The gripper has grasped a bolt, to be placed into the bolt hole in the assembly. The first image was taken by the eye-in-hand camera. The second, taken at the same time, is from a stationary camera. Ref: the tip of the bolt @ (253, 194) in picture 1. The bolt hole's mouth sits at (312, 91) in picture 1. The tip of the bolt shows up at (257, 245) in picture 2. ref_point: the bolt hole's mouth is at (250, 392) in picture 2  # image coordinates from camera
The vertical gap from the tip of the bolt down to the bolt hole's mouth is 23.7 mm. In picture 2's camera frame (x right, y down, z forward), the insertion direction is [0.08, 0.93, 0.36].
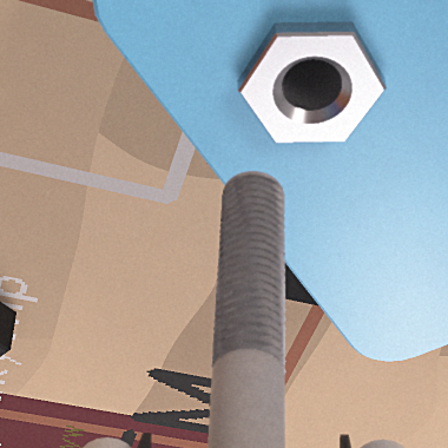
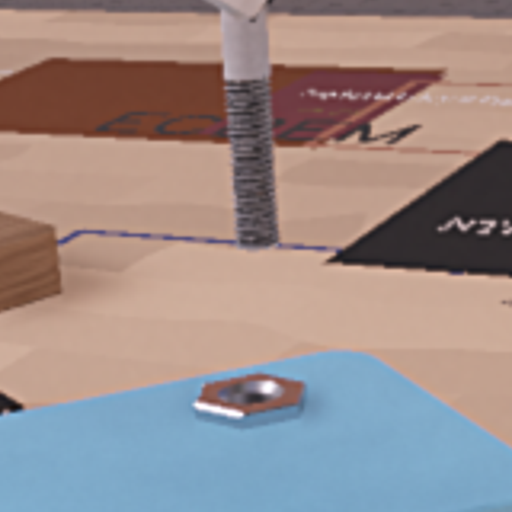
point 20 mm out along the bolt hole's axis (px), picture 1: (323, 182)
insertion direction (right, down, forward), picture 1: [-0.04, -0.75, 0.66]
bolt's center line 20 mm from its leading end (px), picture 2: (250, 130)
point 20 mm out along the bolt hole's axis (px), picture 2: (242, 282)
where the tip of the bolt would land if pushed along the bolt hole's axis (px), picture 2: (265, 374)
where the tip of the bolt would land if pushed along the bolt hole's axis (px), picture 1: (248, 83)
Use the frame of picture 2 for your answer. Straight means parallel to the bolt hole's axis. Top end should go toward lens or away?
toward
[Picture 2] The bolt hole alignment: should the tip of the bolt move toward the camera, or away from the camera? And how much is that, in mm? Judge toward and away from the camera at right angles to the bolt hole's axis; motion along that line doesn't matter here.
9 mm toward
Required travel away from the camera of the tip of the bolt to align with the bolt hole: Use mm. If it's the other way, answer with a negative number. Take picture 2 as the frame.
-9
